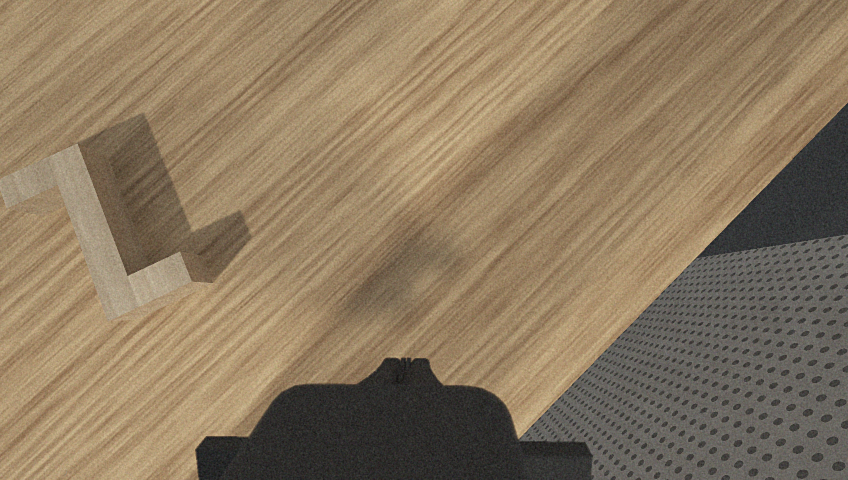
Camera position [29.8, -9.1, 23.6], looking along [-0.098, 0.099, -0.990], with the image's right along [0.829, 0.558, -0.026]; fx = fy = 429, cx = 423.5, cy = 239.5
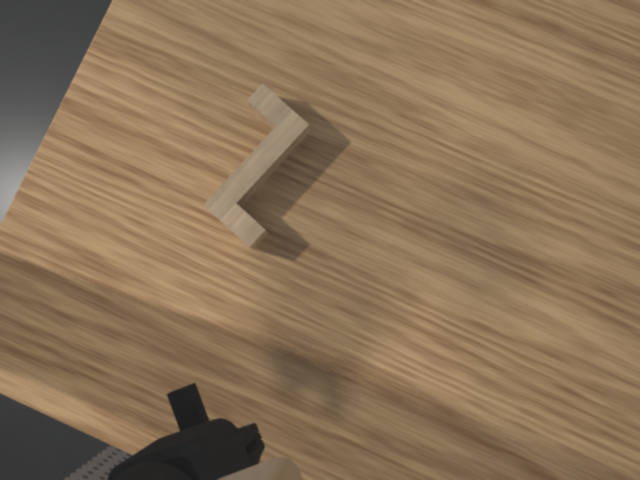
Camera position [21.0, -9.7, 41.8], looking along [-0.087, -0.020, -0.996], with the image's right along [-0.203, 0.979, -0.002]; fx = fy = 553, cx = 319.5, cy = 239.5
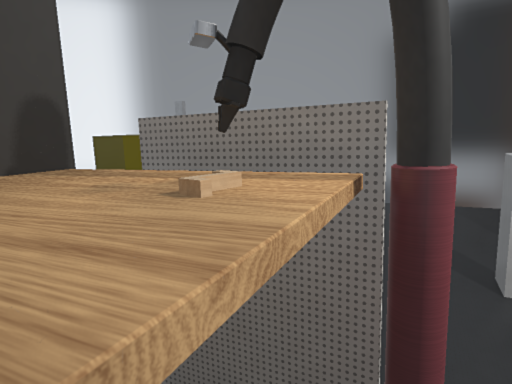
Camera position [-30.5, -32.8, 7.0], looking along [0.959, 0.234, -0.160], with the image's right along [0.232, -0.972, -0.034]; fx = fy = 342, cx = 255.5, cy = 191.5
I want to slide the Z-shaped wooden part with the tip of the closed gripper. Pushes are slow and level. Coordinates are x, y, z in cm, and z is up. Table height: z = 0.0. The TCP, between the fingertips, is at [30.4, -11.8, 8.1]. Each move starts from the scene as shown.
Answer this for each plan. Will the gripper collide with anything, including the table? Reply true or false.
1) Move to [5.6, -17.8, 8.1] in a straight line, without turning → false
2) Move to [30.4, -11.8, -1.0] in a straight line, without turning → true
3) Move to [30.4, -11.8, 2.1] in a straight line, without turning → false
